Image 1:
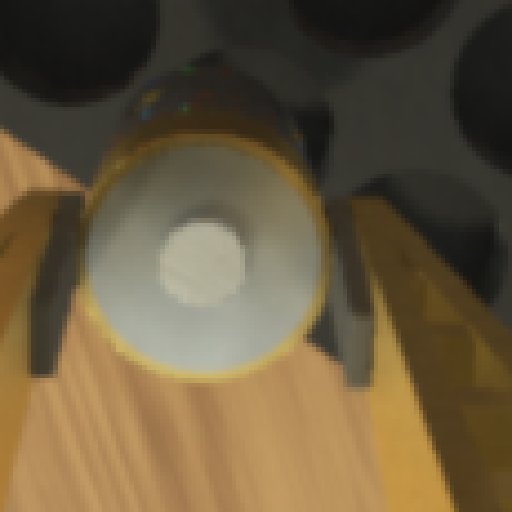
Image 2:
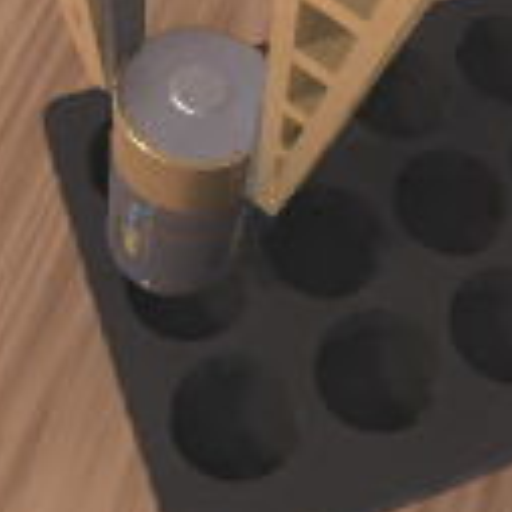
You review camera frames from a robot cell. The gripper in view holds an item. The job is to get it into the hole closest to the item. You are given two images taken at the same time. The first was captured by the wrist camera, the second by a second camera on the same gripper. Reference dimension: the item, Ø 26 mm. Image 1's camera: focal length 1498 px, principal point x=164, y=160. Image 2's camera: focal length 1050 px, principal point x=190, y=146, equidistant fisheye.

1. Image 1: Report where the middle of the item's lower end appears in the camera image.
x=206, y=161

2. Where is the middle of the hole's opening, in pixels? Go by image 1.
x=242, y=137

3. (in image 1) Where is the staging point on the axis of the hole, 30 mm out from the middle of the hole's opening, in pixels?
x=231, y=191

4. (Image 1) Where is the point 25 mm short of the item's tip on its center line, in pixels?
x=204, y=204

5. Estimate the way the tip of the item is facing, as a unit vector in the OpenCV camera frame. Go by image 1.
[0.03, -0.20, 0.98]

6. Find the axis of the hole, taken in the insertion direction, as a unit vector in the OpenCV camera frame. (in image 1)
[0.10, -0.24, 0.97]

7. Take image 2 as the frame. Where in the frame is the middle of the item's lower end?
x=174, y=233

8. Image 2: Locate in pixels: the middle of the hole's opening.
x=188, y=281

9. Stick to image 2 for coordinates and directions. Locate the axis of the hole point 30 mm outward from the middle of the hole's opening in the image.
x=190, y=215

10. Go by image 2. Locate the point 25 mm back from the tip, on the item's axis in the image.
x=185, y=171

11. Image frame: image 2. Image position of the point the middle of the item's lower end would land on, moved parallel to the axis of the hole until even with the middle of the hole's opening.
x=174, y=268

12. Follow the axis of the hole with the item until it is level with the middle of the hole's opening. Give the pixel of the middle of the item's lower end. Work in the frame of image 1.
x=214, y=134

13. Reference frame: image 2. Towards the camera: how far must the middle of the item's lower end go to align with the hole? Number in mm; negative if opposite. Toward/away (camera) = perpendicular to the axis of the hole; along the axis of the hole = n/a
2.8

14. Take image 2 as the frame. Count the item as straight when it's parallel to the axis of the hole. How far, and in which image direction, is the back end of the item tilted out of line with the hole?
4° to the right

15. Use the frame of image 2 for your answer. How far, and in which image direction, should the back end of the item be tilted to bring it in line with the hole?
4° to the left
